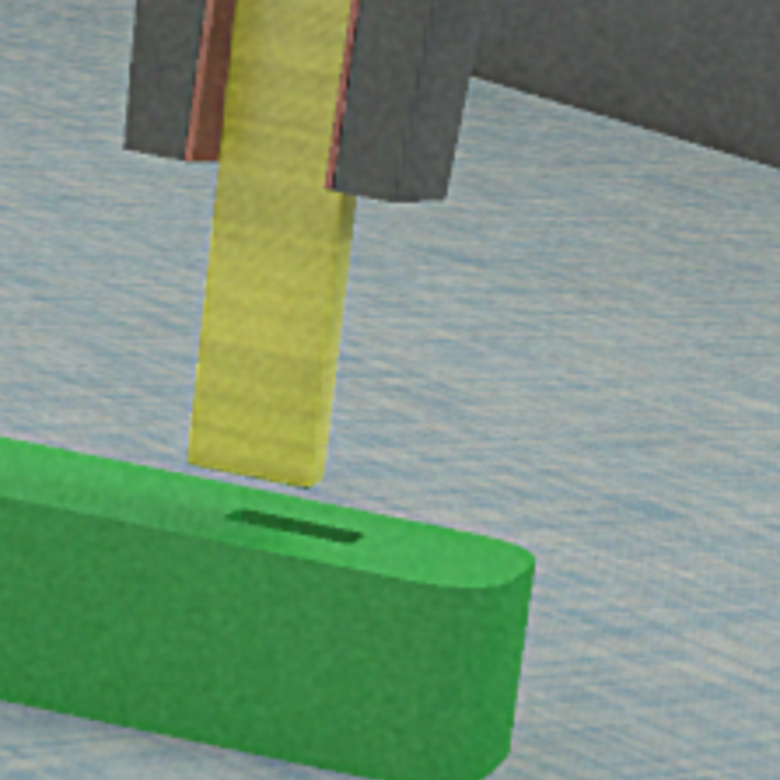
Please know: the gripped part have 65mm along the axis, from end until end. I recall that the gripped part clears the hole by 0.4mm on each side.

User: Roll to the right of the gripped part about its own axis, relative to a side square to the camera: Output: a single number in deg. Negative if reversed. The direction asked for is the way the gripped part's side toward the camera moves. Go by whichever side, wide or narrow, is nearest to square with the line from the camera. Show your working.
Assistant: Across its tip, its midline runs from x=192, y=460 to x=317, y=485
Square to the camera, that would run from x=188, y=464 to x=320, y=481
So it's rolled about 18° to the left
Answer: -18

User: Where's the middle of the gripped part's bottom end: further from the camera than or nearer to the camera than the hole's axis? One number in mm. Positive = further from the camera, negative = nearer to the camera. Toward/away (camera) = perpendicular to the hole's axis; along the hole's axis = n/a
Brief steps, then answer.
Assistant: Tip at x=254, y=473, hole at x=295, y=526
Gap along the axis ≈ 6.2 mm
Pushed straight in, it lands at x=249, y=522
Its miss has a component of 2.7 px nearer to the camera
Scale that way ≈ 1.92 px/mm
Offset = 2.7 / 1.92 = 1.4 mm
Answer: -1.4

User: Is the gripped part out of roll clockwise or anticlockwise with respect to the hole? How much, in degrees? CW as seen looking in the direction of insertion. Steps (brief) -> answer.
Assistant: Across its tip, its midline runs from x=192, y=460 to x=317, y=485
Matched to the hole, that would run from x=192, y=460 to x=317, y=485
So it's rolled about 0°
Answer: 0°
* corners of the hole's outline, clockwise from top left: x=220, y=518, x=240, y=507, x=368, y=534, x=351, y=545
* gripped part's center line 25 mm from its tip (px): x=277, y=269
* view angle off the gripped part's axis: 77°
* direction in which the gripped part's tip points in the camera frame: [-0.16, 0.93, 0.32]
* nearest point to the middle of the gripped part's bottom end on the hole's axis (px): x=301, y=476
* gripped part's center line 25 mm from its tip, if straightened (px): x=277, y=269
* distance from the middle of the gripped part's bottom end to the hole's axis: 5.7 mm
